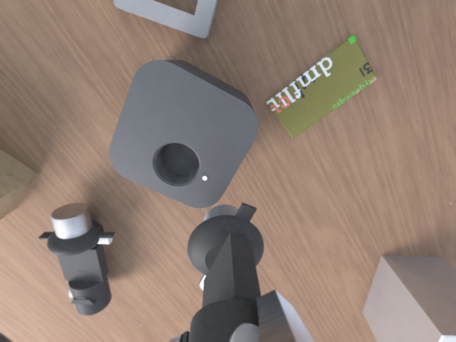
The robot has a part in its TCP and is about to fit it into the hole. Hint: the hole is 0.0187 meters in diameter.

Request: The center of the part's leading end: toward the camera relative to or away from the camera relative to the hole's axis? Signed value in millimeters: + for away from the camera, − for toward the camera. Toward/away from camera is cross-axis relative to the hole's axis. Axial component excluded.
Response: 19

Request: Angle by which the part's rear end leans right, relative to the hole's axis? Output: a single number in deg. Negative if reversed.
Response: 3

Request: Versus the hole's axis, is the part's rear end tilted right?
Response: Yes
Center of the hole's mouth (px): (176,164)
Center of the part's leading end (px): (224,221)
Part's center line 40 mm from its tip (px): (228,302)
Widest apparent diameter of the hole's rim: 45 px
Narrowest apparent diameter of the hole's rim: 40 px
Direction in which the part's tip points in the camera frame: [-0.04, -0.41, 0.91]
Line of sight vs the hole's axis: 25°

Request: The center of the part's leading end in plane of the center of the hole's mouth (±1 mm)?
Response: No
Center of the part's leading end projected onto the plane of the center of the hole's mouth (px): (224,213)
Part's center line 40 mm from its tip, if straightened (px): (220,301)
